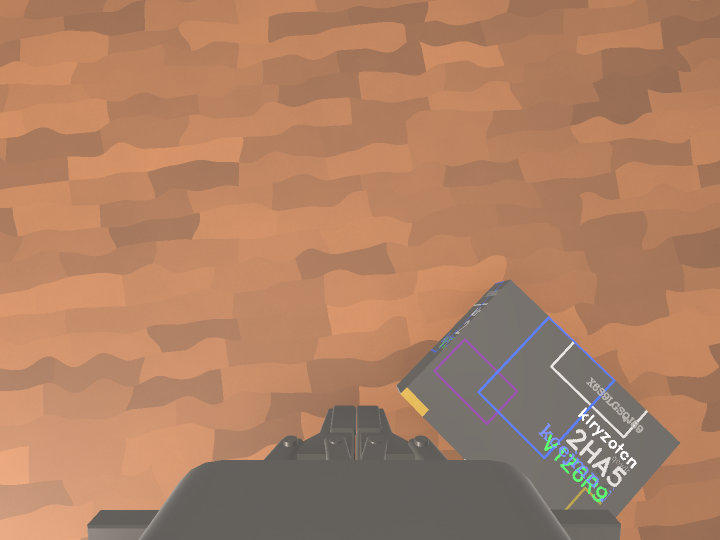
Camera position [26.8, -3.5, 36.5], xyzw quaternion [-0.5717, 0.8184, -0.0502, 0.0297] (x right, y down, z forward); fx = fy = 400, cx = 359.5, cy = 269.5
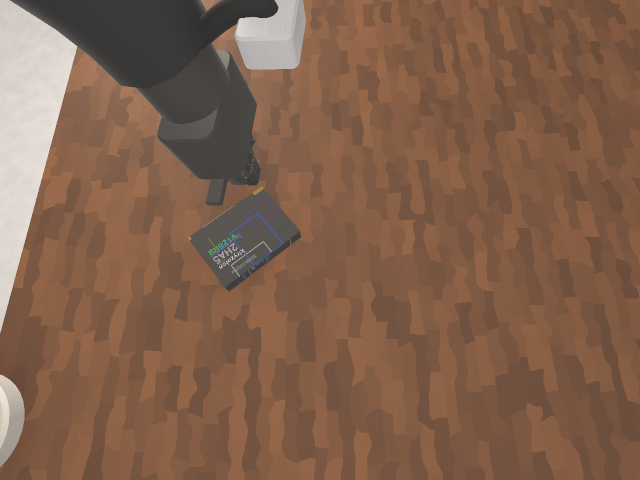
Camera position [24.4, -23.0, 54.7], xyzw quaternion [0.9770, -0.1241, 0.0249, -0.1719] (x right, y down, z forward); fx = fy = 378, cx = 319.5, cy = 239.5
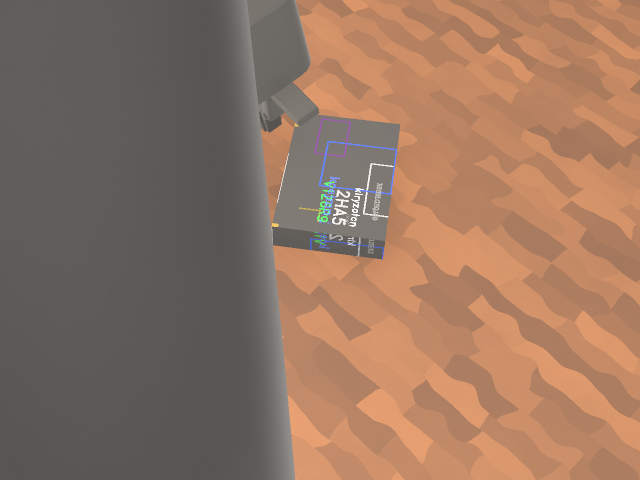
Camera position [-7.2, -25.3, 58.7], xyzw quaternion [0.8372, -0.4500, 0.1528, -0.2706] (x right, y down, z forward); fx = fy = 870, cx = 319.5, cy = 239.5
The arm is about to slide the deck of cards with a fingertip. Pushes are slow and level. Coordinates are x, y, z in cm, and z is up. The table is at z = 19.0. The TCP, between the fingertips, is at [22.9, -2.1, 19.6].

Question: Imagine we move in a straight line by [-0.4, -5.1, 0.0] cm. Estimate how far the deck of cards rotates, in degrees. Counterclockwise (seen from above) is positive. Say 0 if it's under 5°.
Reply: -26
